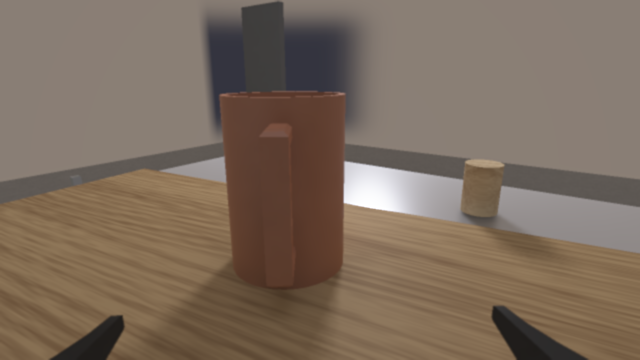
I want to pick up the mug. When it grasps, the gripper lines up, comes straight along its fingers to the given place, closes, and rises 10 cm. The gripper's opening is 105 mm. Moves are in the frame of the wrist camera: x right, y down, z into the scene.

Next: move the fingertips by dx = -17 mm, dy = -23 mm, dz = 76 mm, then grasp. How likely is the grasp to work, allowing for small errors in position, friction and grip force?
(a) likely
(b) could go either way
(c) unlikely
a

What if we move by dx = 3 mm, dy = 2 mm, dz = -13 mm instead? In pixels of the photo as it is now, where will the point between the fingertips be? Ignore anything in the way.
[322, 343]

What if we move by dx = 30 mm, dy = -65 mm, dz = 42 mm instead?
[389, 114]

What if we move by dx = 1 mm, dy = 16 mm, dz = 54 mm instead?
[316, 306]

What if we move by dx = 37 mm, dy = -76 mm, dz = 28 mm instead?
[414, 77]

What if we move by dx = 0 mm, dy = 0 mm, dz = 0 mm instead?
[310, 316]

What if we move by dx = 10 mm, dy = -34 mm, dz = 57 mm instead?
[336, 190]

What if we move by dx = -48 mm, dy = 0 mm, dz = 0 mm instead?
[140, 316]
